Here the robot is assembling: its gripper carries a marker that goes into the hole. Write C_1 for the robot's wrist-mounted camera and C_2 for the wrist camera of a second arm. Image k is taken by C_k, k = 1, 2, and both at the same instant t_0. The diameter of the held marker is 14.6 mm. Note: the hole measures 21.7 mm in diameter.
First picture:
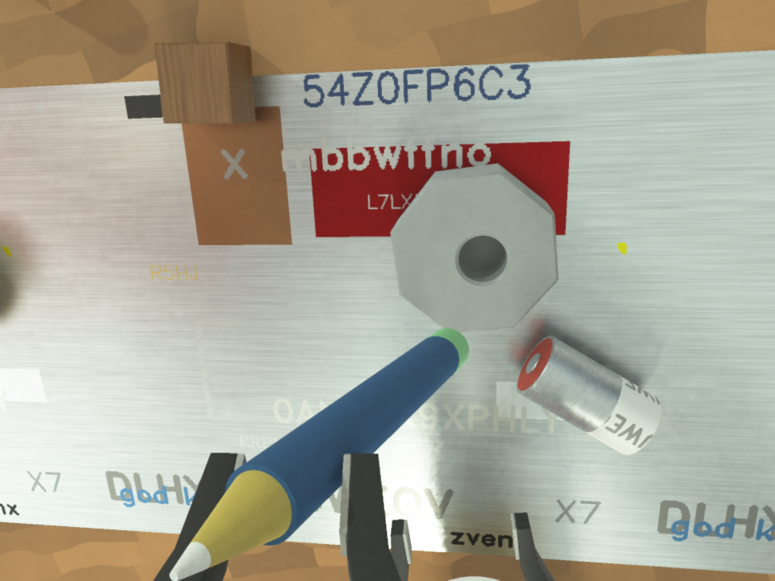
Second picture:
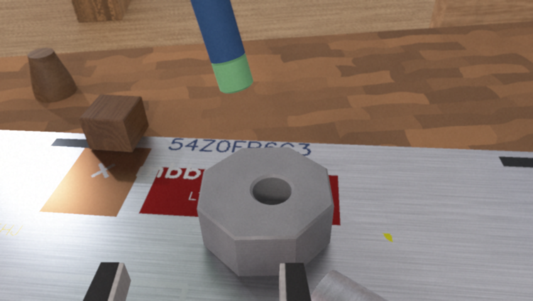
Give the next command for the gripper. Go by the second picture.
Tilt the marker's tail end 12.6 degrees to the right and 11.1 degrees nearer to the camera, pivoting on its leading end. Move the marker 14.0 mm to the right and 10.6 mm further from the camera. Then guide it straight in.
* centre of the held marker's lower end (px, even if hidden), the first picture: [449, 348]
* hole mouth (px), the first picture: [482, 259]
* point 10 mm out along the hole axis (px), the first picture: [483, 265]
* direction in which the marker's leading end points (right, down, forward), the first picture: [0.38, -0.15, 0.91]
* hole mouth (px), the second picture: [272, 188]
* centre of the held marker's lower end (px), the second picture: [237, 87]
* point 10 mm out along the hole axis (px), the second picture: [271, 175]
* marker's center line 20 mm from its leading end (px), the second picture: [223, 41]
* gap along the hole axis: 70.6 mm
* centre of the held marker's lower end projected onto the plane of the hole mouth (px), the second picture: [246, 204]
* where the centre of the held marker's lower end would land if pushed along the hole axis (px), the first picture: [455, 286]
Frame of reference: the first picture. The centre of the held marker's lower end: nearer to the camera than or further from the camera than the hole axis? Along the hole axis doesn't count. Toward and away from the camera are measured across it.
further
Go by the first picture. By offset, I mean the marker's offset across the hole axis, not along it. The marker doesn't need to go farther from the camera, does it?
No, it doesn't.
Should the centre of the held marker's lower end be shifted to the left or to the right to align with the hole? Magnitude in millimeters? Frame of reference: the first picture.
11.9 mm right
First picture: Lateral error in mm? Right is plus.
-11.9 mm
